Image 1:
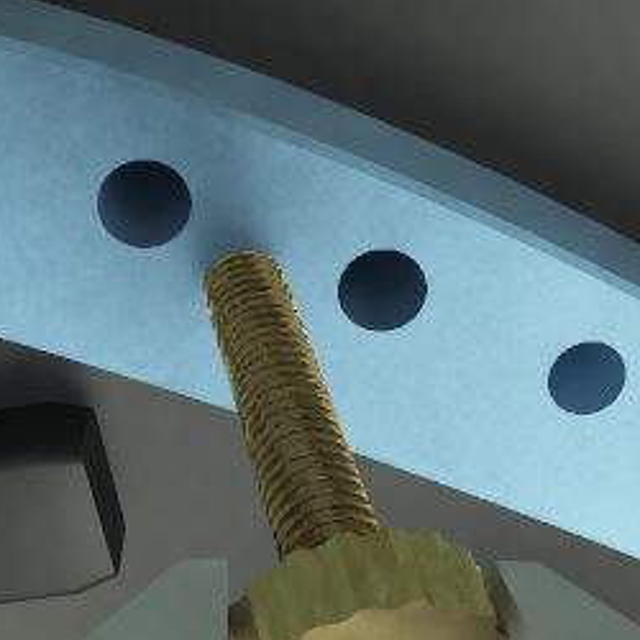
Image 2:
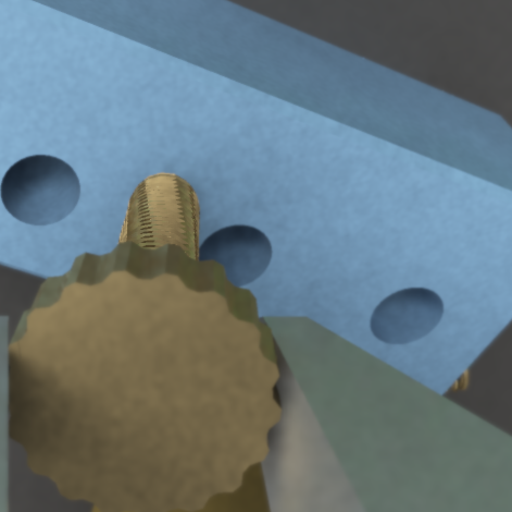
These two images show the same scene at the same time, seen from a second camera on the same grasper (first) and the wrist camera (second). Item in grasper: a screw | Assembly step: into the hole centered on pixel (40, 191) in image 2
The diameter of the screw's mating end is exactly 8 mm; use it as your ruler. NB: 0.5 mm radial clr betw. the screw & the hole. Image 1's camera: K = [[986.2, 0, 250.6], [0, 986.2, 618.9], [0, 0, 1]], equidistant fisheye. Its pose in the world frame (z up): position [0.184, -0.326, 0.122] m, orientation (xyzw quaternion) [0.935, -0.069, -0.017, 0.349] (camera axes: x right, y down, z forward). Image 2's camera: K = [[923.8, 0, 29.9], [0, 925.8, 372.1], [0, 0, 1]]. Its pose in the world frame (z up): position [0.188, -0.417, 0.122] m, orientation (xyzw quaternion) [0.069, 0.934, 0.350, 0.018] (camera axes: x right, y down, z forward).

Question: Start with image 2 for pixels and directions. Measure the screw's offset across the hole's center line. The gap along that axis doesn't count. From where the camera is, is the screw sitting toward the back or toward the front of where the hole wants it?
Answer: back
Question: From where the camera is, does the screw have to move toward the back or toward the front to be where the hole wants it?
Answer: front
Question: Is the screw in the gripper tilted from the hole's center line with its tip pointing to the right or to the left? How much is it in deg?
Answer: Right, 8°
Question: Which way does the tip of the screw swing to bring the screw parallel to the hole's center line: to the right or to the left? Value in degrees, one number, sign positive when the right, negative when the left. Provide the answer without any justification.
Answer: -8
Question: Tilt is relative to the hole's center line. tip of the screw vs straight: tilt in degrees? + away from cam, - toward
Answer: +16°
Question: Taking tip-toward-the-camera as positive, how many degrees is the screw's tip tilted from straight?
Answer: -16 degrees
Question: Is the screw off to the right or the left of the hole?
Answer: It's off to the right.
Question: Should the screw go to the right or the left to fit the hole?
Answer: It should go to the left.
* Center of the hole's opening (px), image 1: [382, 291]
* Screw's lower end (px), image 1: [242, 281]
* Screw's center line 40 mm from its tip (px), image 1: [350, 612]
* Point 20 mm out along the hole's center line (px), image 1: [414, 381]
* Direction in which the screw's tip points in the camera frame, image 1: [-0.20, -0.80, 0.56]
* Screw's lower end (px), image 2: [164, 206]
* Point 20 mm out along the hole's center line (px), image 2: [45, 297]
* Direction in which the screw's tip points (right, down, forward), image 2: [0.17, -0.45, 0.88]
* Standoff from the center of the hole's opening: 1.2 mm
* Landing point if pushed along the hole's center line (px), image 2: [162, 201]
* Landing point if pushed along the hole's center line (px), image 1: [242, 276]
